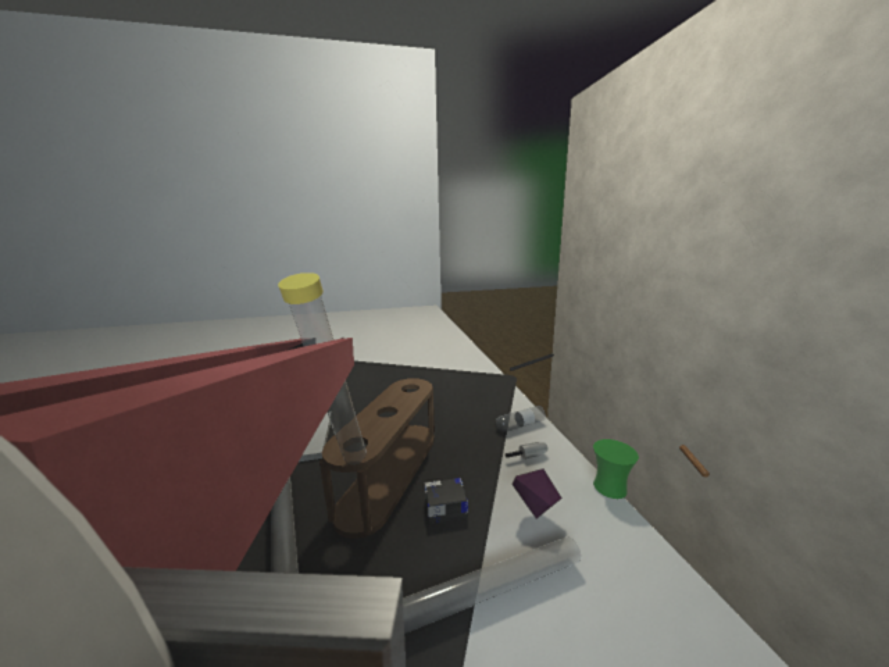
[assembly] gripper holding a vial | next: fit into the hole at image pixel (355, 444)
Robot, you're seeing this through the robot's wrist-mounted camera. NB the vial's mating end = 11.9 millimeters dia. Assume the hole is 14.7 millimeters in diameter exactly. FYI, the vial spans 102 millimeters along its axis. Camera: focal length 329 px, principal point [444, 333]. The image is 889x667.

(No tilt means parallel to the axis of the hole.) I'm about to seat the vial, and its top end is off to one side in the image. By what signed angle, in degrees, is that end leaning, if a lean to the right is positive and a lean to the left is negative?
-6.9°
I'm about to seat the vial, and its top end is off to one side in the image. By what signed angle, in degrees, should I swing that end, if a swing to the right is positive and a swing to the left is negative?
6.9°
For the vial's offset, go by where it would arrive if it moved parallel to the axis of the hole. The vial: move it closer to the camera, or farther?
Farther
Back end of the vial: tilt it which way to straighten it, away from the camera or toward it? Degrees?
Away from the camera, 15.7°
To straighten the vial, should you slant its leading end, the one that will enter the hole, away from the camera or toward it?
toward
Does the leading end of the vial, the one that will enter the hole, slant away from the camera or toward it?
away
